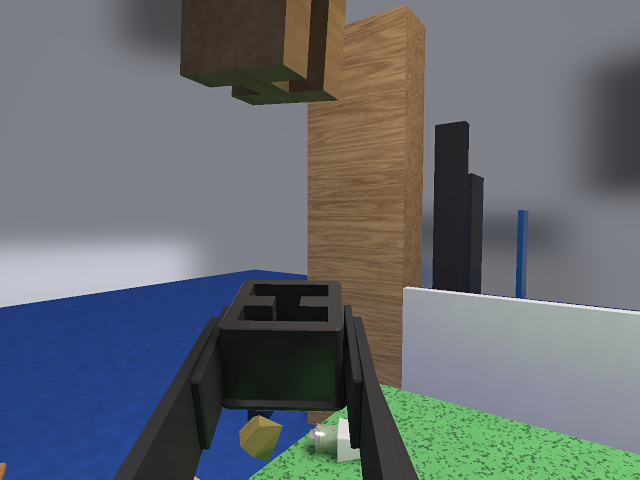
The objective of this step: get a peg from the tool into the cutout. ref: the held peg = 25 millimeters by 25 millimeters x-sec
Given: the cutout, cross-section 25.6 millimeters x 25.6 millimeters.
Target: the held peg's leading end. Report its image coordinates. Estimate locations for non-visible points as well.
(265, 88)
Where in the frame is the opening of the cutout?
(287, 300)
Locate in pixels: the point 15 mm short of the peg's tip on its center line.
(268, 17)
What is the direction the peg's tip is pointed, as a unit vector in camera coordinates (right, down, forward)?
[-0.07, 0.99, 0.11]
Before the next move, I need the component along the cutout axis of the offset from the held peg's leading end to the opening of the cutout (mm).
59.9 mm
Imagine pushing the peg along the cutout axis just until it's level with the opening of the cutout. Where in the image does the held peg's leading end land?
(274, 330)
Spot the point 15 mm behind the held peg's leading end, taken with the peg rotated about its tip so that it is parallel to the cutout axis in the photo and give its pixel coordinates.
(262, 12)
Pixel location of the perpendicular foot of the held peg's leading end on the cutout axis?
(281, 95)
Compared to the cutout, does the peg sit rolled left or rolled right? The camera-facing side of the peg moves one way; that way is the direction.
left
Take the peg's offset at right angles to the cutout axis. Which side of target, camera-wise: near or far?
Near.
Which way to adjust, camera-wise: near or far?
Far.
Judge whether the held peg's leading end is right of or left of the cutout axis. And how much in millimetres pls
left, 3.8 mm
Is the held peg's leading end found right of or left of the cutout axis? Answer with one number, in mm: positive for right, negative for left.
-3.8
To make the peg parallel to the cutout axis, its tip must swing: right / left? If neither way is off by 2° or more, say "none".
right
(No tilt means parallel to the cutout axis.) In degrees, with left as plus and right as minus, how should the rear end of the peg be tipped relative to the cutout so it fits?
+5°
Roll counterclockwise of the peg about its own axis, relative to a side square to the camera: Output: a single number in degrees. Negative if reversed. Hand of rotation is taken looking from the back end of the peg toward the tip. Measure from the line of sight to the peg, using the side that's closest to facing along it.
-35
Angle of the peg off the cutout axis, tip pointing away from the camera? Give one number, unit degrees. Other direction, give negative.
-10
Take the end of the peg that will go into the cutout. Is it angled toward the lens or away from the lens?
Toward the lens
